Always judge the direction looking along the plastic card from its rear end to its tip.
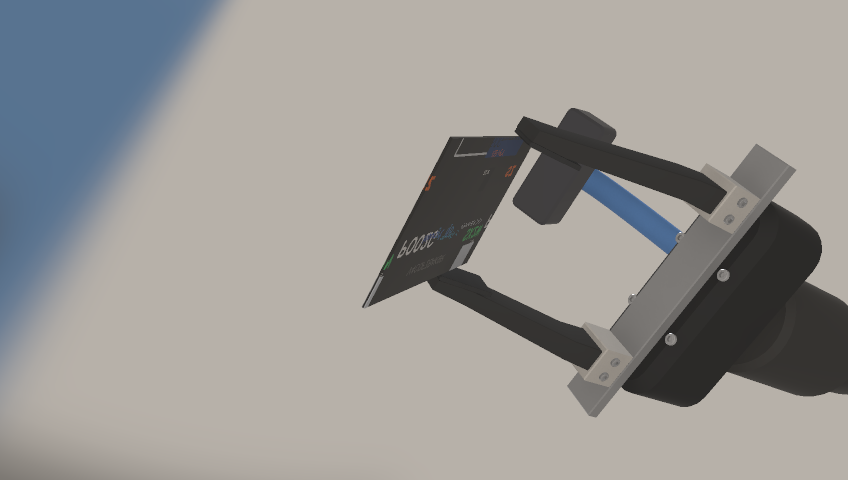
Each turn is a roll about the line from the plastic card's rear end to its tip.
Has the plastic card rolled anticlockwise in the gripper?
no
